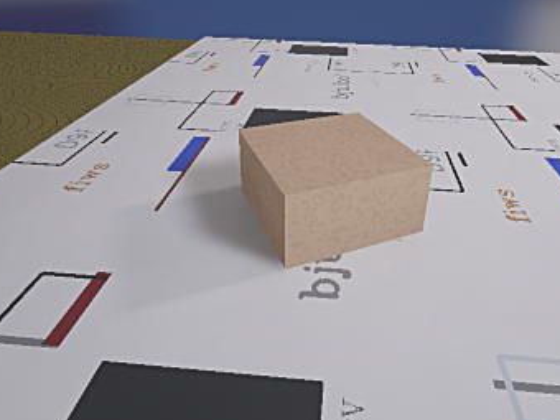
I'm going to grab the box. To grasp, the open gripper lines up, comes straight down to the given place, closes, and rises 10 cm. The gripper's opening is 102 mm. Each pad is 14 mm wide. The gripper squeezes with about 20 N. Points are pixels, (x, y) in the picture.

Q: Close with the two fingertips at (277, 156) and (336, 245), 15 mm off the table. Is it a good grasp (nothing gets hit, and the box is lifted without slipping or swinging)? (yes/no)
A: yes
